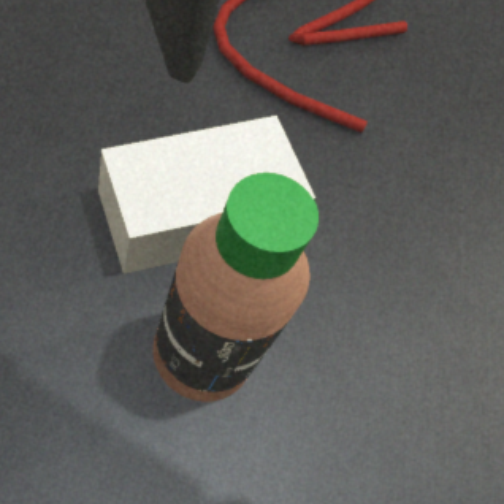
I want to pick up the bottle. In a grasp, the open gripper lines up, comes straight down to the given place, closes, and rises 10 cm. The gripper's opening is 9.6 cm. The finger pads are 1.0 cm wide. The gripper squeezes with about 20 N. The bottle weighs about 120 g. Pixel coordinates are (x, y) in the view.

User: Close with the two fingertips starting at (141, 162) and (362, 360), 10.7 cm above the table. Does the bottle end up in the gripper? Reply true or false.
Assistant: true
